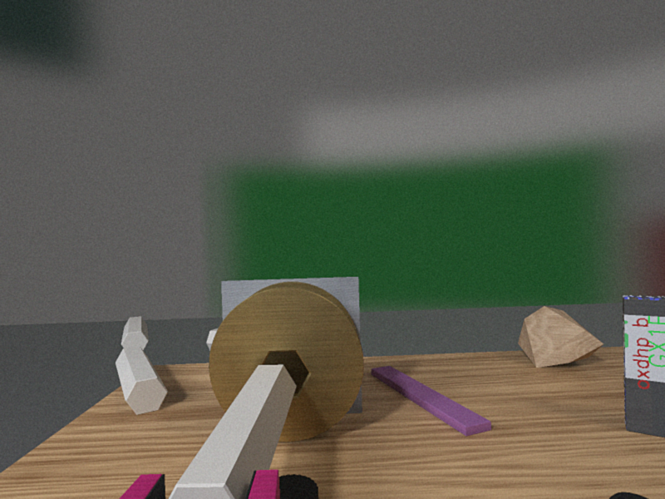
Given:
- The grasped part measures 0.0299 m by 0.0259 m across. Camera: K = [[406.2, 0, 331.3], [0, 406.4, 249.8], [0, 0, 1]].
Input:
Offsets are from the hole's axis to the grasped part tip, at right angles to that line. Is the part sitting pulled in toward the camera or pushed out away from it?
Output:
Pushed out away from the camera, 5.7 mm.

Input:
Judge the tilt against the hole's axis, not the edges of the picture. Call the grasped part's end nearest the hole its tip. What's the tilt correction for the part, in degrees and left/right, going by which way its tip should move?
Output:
2° left

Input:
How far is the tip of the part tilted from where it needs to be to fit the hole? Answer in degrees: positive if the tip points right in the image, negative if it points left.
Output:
+2°

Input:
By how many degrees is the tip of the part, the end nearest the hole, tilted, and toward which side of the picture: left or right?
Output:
2° to the right

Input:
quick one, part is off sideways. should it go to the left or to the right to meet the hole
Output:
to the right

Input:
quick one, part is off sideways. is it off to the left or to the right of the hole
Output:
to the left
